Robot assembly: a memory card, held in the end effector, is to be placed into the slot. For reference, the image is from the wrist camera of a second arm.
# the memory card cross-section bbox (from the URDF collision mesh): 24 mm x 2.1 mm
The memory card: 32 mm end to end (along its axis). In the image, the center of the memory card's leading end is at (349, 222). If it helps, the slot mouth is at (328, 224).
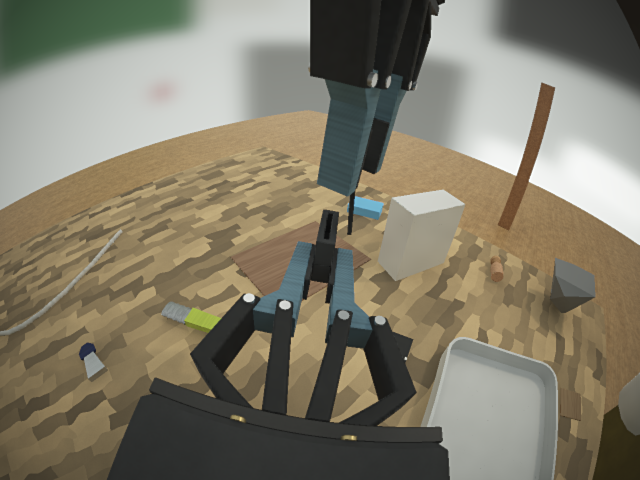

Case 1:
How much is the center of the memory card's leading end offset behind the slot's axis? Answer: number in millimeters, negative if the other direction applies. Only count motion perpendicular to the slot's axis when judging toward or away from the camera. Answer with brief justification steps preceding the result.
Leading end at (349, 222), slot at (328, 224)
Gap along the axis ≈ 2.7 mm
Pushed straight in, it lands at (348, 227)
Its miss has a component of 1.8 px away from the viewer
Scale that way ≈ 1.05 px/mm
Offset = 1.8 / 1.05 = 1.7 mm
Answer: 1.7
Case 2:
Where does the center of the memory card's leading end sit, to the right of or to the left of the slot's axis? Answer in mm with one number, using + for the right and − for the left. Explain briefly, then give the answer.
Leading end at (349, 222), slot at (328, 224)
Gap along the axis ≈ 2.7 mm
Pushed straight in, it lands at (348, 227)
Its miss has a component of 20.1 px to the right
Scale that way ≈ 1.95 px/mm
Offset = 20.1 / 1.95 = 10.3 mm
Answer: 10.3
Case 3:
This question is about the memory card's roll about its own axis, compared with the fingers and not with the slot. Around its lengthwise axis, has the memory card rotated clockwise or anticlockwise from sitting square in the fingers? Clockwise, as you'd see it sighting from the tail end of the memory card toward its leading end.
anticlockwise
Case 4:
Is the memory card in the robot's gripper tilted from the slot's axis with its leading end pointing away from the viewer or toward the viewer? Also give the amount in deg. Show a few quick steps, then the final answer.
If it were straight, the memory card would be seen about 59° from end-on
It's seen about 61° from end-on
Its tail end leans 61 - 59 = 2° away from the viewer, so its leading end points toward the viewer
Answer: toward, 2 deg
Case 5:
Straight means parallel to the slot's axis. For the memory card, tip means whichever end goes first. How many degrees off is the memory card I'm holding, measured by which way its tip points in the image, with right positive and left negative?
6°
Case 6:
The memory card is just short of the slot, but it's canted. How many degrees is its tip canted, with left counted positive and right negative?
-6°
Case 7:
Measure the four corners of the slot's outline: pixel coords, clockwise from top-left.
(328, 212), (333, 213), (329, 239), (323, 238)
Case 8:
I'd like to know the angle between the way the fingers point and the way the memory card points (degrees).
10 deg
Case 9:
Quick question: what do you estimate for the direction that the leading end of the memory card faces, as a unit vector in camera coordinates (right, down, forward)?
[-0.02, 0.84, 0.55]
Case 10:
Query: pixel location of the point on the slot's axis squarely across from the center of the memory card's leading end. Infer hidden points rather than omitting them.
(329, 220)
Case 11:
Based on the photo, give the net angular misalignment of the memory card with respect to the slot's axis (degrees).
7 deg
